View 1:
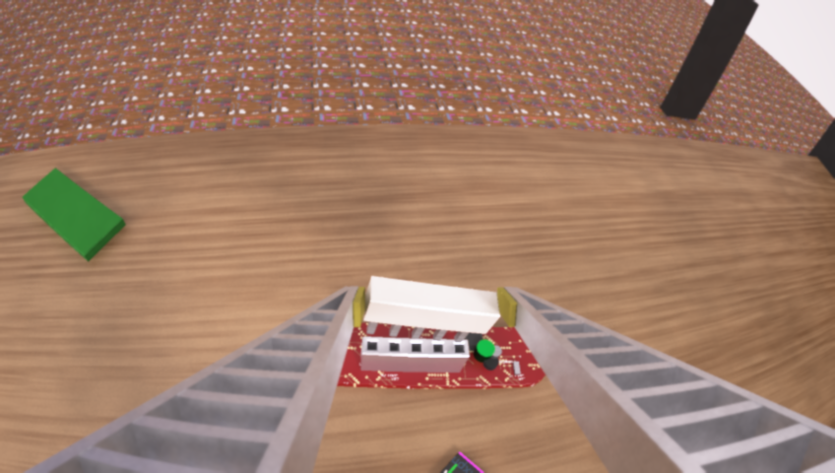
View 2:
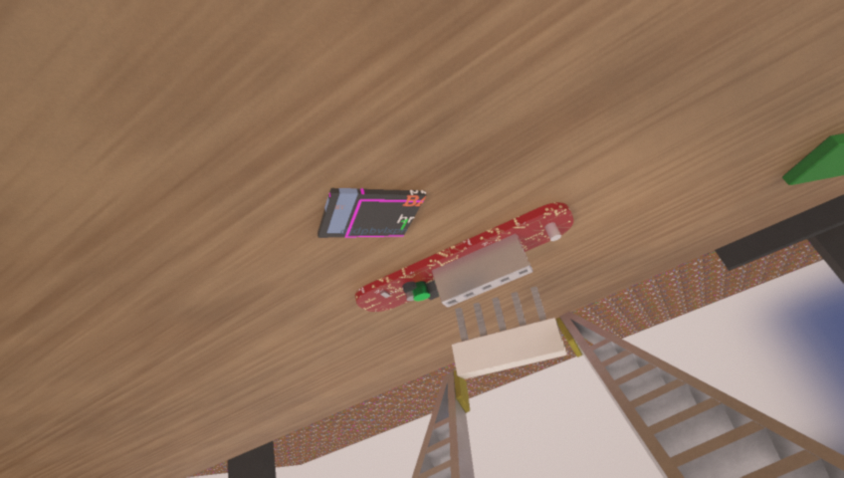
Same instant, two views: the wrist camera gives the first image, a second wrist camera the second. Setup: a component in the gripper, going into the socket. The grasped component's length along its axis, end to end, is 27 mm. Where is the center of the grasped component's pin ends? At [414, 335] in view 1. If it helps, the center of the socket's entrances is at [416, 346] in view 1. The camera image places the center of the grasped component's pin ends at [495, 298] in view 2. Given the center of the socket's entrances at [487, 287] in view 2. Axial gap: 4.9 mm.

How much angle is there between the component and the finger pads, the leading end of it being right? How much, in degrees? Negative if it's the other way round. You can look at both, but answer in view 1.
-13

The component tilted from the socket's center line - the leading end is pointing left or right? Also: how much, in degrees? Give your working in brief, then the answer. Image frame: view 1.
Leading end at [414, 335]
20 mm back along its center line: [430, 308]
If it were straight, that would be at [423, 307]
The difference has a component of 6.7 px right
At about 3.15 px/mm, that's 6.7 / 3.15 = 2.1 mm
Its tail end leans asin(2.1 / 20) = 6° that way, so its leading end points left
Answer: Left, 6°

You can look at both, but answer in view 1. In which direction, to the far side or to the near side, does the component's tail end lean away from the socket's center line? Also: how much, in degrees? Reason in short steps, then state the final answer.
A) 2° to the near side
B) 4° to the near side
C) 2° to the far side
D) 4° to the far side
If it were straight, the component would be seen about 28° from end-on
It's seen about 30° from end-on
Its tail end leans 30 - 28 = 2° to the far side, so its leading end points to the near side
Answer: C

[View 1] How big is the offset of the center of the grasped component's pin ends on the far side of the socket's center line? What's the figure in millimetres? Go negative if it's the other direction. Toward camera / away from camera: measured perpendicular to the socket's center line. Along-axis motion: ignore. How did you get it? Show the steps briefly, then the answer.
View 1: leading end at [414, 335], socket at [416, 346]
View 2: leading end at [495, 298], socket at [487, 287]
Let g be the gap along the axis, d the offset away from view 1's camera, and s the offset to the right in view 1
s ≈ -1.9 mm
In view 1 it looks 3.5 mm out along the axis: 0.45 g + 0.89 d + 0.01 s = 3.5
In view 2 it looks 5.2 mm out along the axis: 0.93 g + 0.36 d - 0.06 s = 5.2
Solving: g = 4.9 mm, d = 1.5 mm
Answer: 1.5
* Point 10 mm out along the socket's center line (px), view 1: [421, 334]
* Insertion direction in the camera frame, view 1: [-0.14, 0.62, 0.77]
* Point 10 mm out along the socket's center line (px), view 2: [495, 309]
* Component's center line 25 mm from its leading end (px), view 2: [510, 359]
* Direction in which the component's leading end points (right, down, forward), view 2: [-0.15, -0.87, 0.47]
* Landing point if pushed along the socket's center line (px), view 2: [491, 288]
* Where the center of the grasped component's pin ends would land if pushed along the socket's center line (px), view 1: [412, 341]

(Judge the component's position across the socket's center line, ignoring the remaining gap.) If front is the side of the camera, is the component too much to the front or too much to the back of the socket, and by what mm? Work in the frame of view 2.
Too much to the back, 1.8 mm.

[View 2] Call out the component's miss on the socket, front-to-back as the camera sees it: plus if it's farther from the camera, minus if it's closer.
+1.8 mm
